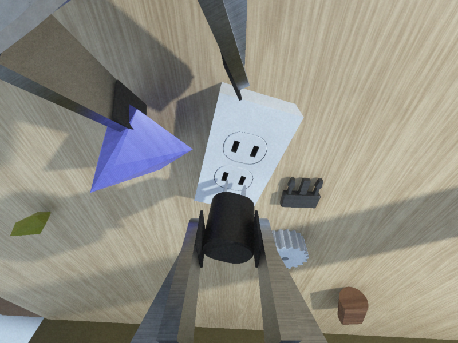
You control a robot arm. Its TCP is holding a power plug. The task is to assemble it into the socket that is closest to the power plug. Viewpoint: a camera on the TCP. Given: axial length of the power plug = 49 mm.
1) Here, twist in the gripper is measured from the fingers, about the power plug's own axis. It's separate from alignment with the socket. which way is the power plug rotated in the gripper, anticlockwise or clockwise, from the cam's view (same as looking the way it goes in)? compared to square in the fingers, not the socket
clockwise
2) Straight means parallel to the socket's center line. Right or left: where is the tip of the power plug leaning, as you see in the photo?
right
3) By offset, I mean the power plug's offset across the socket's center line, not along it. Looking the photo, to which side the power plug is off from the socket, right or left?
Right
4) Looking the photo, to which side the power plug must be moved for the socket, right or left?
Left
